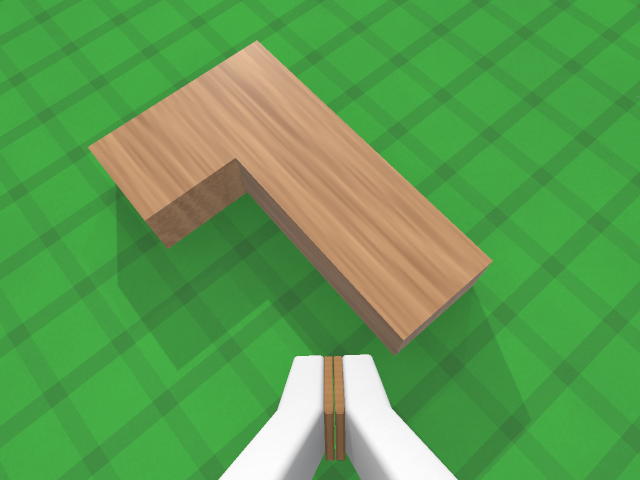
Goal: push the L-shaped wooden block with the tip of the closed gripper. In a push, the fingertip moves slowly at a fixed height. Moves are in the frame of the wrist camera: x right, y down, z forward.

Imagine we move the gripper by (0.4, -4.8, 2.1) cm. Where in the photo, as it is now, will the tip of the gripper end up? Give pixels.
(345, 159)

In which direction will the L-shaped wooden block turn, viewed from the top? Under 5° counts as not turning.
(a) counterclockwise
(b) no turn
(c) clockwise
a

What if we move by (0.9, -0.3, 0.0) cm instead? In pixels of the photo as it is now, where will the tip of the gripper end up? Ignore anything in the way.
(377, 364)

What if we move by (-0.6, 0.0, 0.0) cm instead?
(302, 377)
